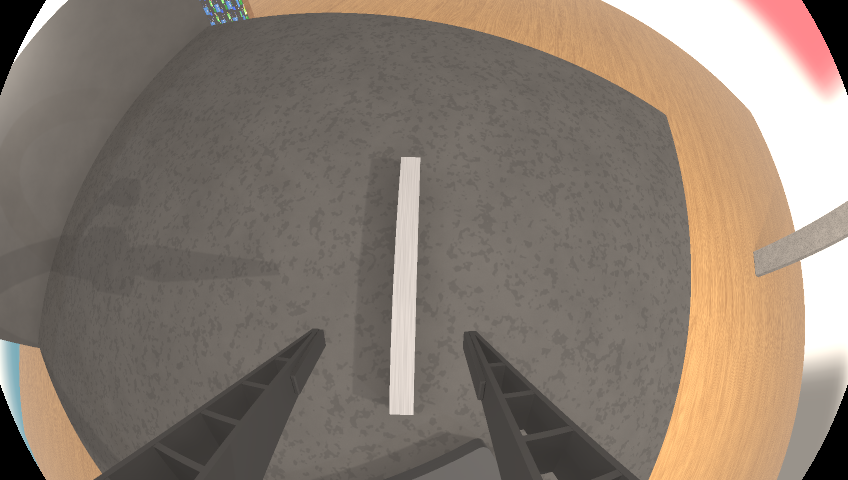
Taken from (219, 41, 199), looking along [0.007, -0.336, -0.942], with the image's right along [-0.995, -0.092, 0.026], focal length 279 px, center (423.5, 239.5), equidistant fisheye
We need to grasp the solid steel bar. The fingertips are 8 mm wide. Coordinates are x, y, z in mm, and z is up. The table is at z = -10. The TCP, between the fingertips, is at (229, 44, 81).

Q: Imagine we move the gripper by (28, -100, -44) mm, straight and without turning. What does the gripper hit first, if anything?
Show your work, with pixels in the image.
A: Path of the gripper's tip: (392, 340) to (376, 182)
Height above the table: 91 mm to 47 mm
Nothing is in the way.
Answer: Nothing
